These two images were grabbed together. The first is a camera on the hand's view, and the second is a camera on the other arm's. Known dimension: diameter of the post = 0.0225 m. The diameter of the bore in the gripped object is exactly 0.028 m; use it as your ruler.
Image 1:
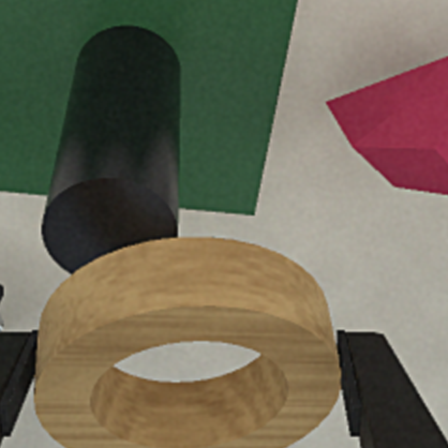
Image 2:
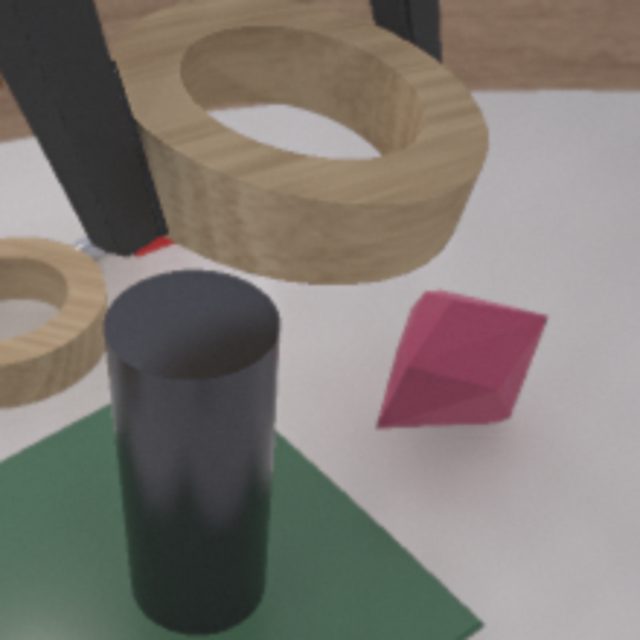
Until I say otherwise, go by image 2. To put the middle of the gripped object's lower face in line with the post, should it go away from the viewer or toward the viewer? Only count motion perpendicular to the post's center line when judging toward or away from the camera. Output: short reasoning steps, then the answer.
Image 2: leading end at [283, 165], post at [191, 321]
Image 1: leading end at [185, 330], post at [110, 233]
Let g be the gap along the axis, d the offset away from image 2's camera, and s the offset to the right in image 2
s ≈ 11.0 mm
In image 2 it looks 19.0 mm out along the axis: 0.77 g + 0.63 d - 0.03 s = 19.0
In image 1 it looks 13.2 mm out along the axis: 0.62 g - 0.62 d + 0.48 s = 13.2
Solving: g = 19.6 mm, d = 6.8 mm
So: Toward

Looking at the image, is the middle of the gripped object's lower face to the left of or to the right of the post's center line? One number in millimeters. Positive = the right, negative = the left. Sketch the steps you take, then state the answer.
Leading end at [283, 165], post at [191, 321]
Gap along the axis ≈ 19.5 mm
Pushed straight on, it lands at [277, 290]
Its miss has a component of 85.7 px to the right
Scale that way ≈ 7.79 px/mm
Offset = 85.7 / 7.79 = 11.0 mm
So: 11.0

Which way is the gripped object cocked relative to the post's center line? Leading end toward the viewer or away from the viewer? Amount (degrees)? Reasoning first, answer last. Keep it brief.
If it were straight, the gripped object would be seen about 59° from end-on
It's seen about 55° from end-on
Its tail end leans 59 - 55 = 4° toward the viewer, so its leading end points away from the viewer
So: 4° away
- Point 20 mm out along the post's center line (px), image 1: [100, 318]
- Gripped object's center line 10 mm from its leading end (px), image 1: [189, 388]
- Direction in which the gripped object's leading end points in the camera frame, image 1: [-0.10, -0.70, 0.71]
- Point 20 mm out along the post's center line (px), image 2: [188, 189]
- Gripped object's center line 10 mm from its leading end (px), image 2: [301, 98]
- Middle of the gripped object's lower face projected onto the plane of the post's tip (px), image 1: [186, 248]

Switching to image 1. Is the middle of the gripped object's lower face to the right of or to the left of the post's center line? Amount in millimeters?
12.7 mm right

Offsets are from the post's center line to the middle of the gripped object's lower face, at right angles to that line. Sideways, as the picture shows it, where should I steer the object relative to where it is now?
Further left
